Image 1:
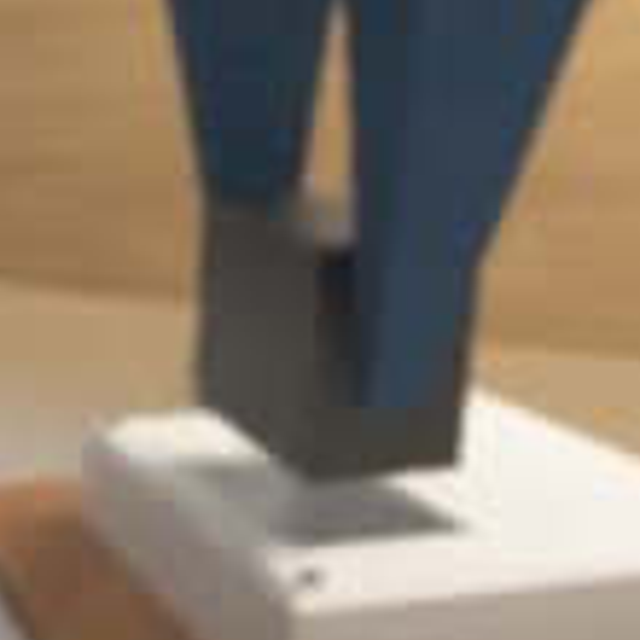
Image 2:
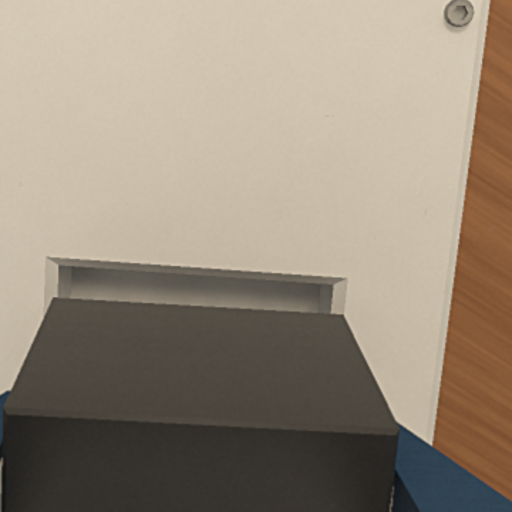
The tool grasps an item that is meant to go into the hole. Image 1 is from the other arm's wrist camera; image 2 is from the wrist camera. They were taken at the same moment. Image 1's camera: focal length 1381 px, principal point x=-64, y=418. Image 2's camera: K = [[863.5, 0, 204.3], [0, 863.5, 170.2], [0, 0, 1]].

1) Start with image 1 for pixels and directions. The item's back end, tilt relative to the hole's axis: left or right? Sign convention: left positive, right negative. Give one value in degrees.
-1
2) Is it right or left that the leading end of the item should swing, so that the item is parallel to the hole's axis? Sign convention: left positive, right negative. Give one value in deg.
-1
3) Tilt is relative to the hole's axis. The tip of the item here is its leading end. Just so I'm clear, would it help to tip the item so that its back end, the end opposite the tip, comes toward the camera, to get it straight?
No
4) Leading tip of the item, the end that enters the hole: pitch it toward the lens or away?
Toward the lens
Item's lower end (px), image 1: x=316, y=435
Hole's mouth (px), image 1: x=311, y=491
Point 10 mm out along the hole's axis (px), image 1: x=314, y=438
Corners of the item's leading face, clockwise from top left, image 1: x=197, y=405, x=324, y=394, x=455, y=470, x=306, y=485
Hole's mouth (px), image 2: x=190, y=357
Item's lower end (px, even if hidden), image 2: x=193, y=383
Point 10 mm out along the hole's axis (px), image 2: x=188, y=381
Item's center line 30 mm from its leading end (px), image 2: x=194, y=484
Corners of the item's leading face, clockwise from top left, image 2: x=56, y=299, x=338, y=316, x=323, y=464, x=51, y=449
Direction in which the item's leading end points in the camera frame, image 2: [-0.02, -0.19, 0.98]
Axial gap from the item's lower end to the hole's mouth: 10.7 mm
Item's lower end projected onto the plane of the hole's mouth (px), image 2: x=194, y=357
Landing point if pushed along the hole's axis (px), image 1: x=313, y=492
